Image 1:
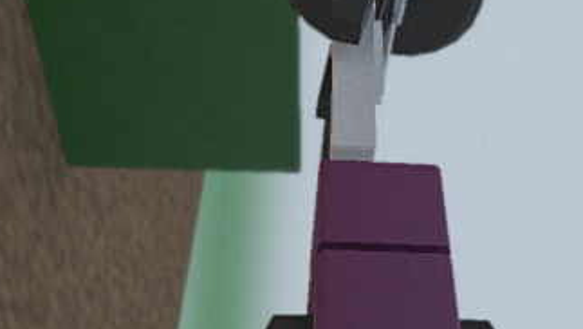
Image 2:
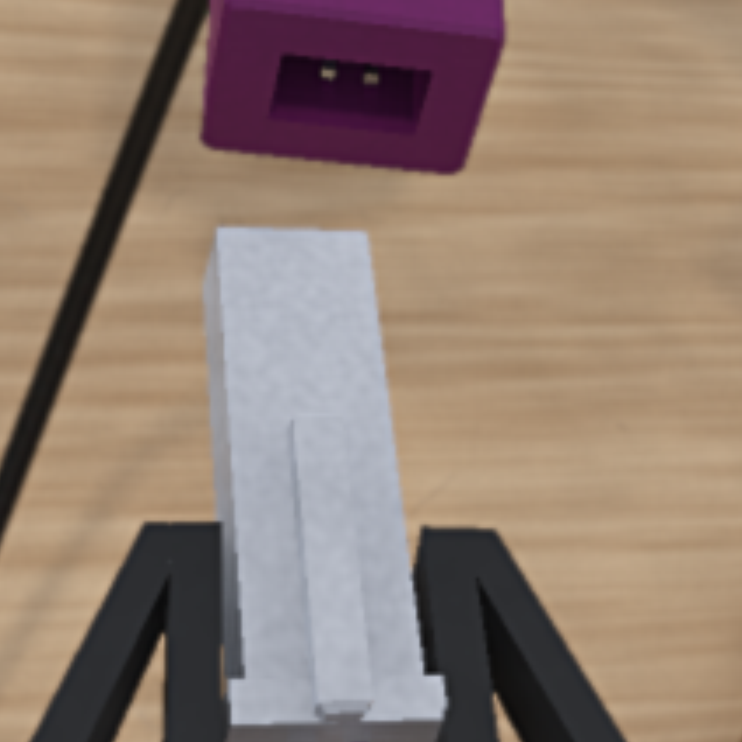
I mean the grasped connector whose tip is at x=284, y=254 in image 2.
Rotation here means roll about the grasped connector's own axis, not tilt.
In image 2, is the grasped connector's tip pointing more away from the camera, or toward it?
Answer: away

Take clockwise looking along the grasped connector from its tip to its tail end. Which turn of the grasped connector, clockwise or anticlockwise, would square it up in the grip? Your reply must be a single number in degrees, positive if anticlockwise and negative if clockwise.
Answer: -4.3

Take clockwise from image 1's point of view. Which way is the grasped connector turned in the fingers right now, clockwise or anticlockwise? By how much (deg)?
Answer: anticlockwise, 4.3°
